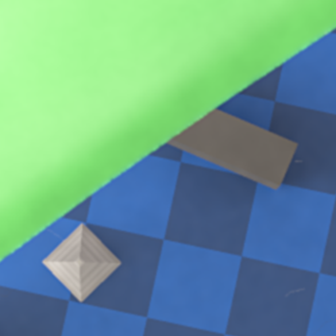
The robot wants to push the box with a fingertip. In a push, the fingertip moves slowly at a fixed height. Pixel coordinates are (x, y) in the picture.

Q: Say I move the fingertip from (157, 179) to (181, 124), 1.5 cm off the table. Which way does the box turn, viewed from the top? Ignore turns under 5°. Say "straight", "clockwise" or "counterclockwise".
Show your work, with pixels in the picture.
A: In the picture, it goes mostly up.
The center of mass is at (229, 142).
The push's line passes left of the center of mass.
Pushing up, left of the center of mass, turns it clockwise.
Answer: clockwise
